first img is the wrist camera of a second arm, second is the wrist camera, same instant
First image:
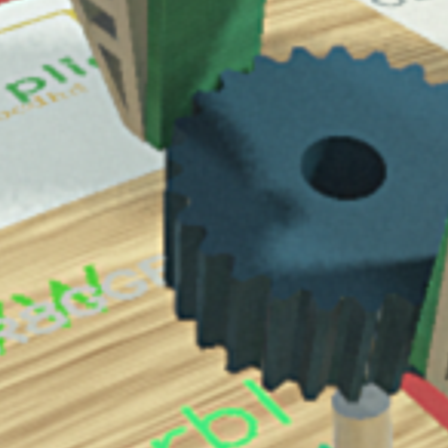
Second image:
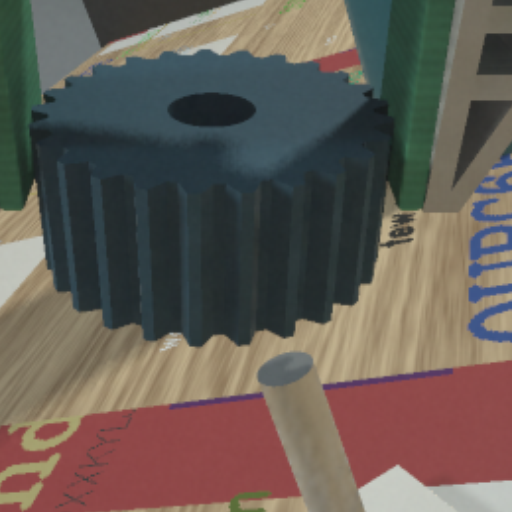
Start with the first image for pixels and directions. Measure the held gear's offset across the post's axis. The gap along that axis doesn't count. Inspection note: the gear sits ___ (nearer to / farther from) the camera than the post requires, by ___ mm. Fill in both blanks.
Farther from, 0.8 mm
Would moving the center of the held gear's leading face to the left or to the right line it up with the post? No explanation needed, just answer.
right
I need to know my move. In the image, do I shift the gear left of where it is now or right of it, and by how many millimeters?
Right of it, 3.0 mm
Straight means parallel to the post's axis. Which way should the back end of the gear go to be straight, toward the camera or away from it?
Away from the camera, by 19°.
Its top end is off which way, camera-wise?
Toward the camera.
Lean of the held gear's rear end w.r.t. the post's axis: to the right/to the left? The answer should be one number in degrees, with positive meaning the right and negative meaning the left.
8
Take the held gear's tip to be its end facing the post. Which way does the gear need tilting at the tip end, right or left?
Right
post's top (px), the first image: (361, 400)
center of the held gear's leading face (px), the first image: (326, 264)
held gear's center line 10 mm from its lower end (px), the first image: (337, 204)
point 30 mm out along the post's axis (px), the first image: (351, 169)
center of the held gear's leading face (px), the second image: (211, 246)
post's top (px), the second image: (284, 368)
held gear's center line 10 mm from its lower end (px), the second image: (211, 161)
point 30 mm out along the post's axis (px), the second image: (198, 131)
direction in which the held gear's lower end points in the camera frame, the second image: [0.00, 0.82, 0.57]
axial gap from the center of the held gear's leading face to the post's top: 18.1 mm
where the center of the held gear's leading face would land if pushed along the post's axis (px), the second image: (262, 381)
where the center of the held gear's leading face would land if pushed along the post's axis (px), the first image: (334, 396)
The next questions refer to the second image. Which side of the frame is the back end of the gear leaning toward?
Right
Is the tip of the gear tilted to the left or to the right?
The tip is tilted to the left.
